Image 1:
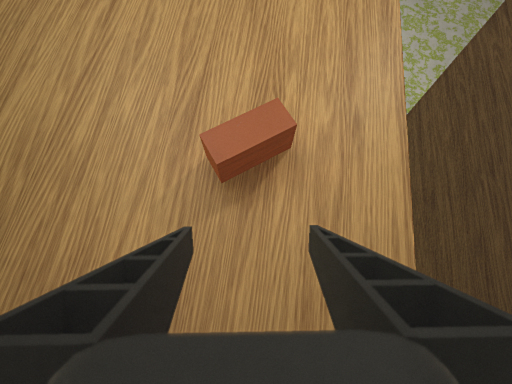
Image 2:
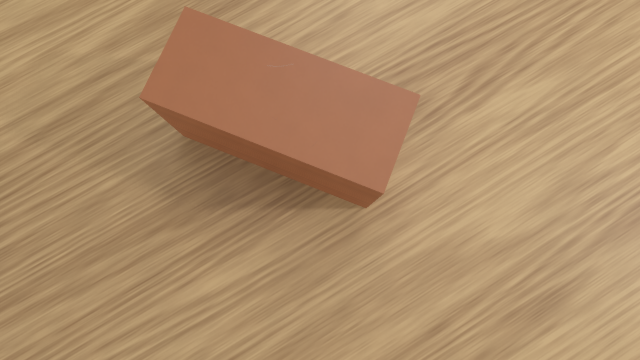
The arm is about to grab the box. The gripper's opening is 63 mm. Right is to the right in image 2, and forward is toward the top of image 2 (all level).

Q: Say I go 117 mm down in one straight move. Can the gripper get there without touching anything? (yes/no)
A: yes
